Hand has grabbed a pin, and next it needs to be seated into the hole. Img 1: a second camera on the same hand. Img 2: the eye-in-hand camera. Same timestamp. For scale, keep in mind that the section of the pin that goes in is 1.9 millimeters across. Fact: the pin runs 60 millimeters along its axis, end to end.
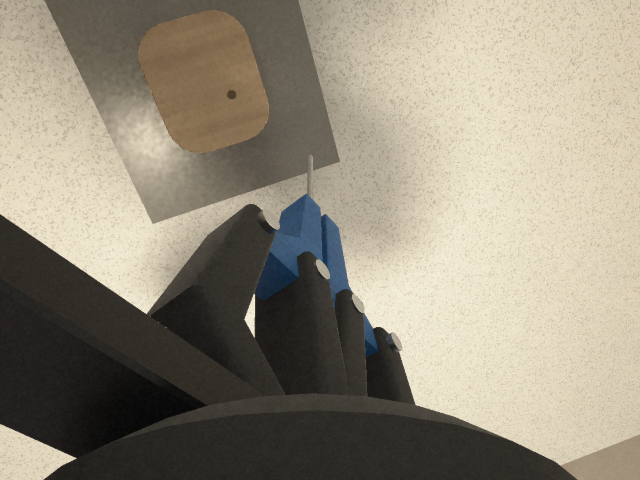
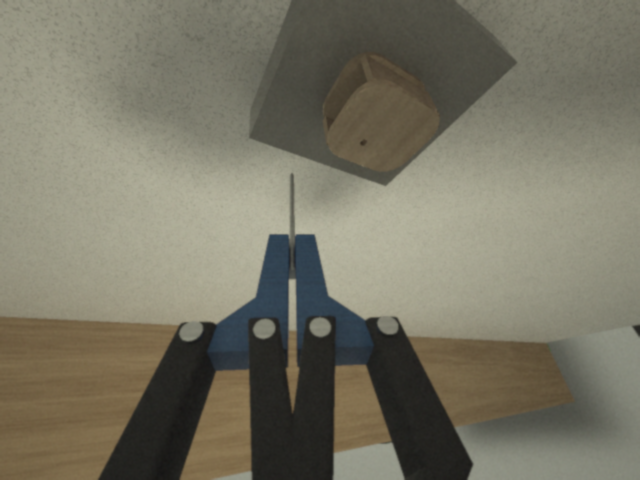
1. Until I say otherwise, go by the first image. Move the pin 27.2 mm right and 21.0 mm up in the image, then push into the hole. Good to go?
No. That move goes the wrong way. Swing the pin's rear end 11° right and 13° up in the image, pivoting on its tip. Move the pin 27.2 mm left and 21.0 mm up in the image. Then slide it straight in.
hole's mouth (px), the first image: x=231, y=95
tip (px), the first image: x=310, y=154
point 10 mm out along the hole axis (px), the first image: x=232, y=96
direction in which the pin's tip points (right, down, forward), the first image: [-0.02, -0.56, 0.83]
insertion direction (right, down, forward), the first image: [-0.21, -0.36, 0.91]
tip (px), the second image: x=291, y=172
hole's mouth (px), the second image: x=363, y=142
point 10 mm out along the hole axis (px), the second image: x=367, y=158
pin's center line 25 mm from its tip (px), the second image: x=292, y=204
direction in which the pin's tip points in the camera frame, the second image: [-0.06, -0.67, 0.74]
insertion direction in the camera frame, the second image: [-0.09, -0.86, 0.51]
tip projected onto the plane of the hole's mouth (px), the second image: x=290, y=155
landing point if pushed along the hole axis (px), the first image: x=304, y=149
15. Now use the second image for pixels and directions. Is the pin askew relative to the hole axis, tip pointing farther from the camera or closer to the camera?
farther
